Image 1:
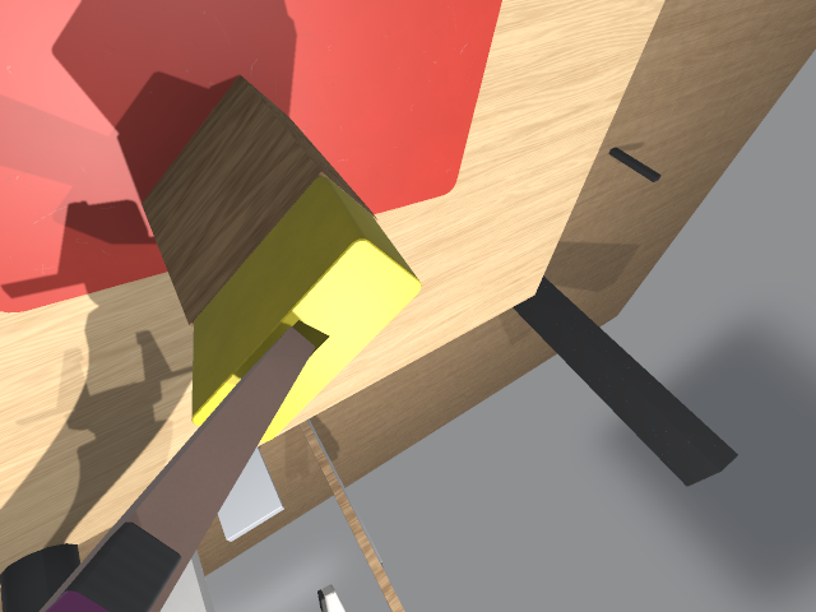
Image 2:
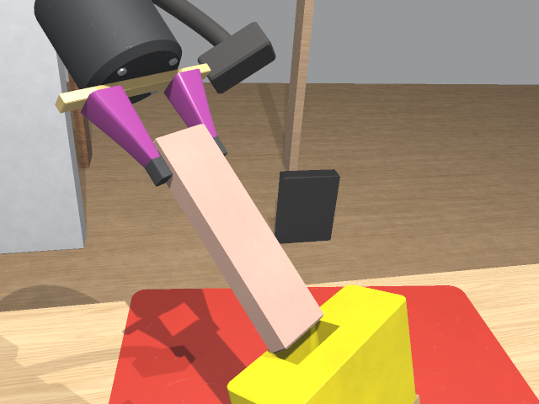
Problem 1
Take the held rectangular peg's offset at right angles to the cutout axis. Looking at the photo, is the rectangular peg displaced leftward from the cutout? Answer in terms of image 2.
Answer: Yes
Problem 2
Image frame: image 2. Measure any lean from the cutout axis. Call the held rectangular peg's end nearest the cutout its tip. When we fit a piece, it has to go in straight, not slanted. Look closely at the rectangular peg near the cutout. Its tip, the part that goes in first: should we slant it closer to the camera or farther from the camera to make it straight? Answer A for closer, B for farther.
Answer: B
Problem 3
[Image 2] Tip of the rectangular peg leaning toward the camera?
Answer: Yes
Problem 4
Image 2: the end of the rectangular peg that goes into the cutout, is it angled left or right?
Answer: right
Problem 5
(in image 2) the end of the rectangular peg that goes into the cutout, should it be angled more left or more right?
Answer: left
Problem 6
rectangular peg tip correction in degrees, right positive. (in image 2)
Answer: -22.5
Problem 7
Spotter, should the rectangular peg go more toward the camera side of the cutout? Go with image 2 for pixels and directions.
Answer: Yes
